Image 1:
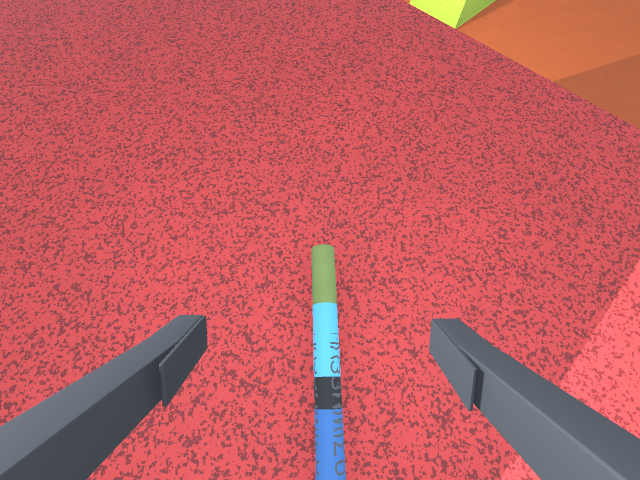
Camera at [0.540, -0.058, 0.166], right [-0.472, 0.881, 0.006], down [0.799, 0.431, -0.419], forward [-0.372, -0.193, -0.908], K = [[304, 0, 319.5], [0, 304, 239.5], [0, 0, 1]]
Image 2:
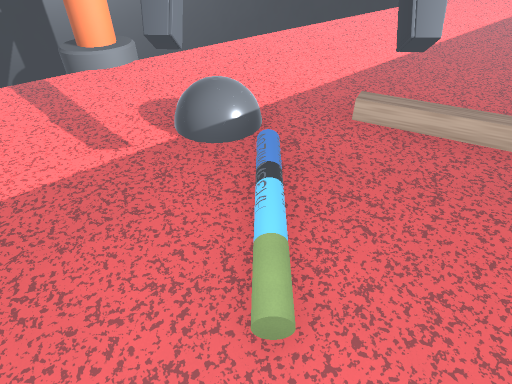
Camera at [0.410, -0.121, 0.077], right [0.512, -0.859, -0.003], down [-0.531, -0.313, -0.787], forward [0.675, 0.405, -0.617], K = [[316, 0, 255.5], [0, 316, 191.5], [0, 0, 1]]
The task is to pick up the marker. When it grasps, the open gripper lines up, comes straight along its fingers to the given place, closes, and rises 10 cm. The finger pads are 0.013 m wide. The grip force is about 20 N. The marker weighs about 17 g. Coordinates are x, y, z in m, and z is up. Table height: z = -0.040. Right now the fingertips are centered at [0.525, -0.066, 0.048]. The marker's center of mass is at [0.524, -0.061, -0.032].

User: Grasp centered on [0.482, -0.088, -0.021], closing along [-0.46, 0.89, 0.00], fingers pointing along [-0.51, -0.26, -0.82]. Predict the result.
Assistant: It slips out as the fingers close.
